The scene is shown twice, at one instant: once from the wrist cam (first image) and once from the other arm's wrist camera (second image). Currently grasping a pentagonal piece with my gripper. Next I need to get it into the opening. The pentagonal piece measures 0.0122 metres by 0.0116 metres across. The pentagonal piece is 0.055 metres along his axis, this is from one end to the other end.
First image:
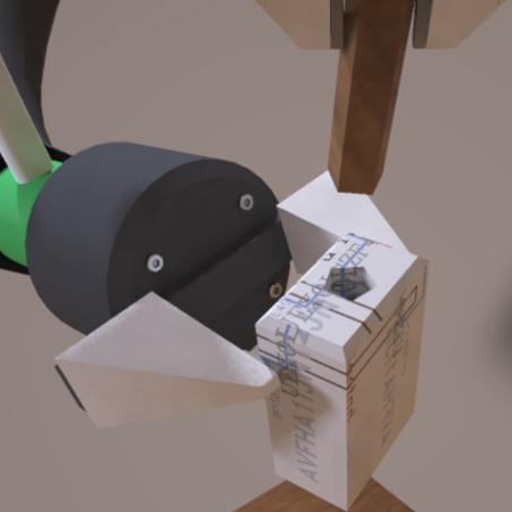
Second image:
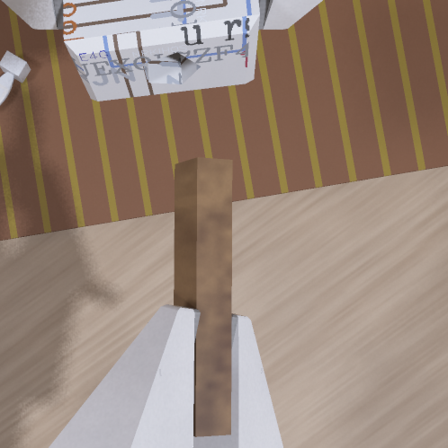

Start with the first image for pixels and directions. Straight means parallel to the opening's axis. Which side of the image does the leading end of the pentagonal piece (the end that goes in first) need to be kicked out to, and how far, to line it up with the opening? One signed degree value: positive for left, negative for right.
-6°
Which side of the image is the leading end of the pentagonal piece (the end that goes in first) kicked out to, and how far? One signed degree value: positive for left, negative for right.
6°
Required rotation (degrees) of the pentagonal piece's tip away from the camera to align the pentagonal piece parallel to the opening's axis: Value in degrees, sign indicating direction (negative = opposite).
-9
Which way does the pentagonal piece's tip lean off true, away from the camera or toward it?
Away
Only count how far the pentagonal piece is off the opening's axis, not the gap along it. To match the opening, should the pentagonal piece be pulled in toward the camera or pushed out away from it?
Pulled in
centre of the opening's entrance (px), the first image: (349, 282)
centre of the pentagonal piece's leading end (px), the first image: (355, 177)
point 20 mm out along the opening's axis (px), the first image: (349, 211)
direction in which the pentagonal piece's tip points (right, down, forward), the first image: [-0.09, 0.58, 0.81]
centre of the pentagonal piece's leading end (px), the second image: (205, 164)
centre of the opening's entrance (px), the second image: (170, 70)
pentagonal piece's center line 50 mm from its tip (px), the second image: (204, 402)
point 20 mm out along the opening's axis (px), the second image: (175, 152)
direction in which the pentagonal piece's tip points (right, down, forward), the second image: [0.01, -1.00, 0.03]
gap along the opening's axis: 24.2 mm
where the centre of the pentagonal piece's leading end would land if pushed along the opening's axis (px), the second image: (198, 61)
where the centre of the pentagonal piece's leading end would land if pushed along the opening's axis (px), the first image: (354, 264)
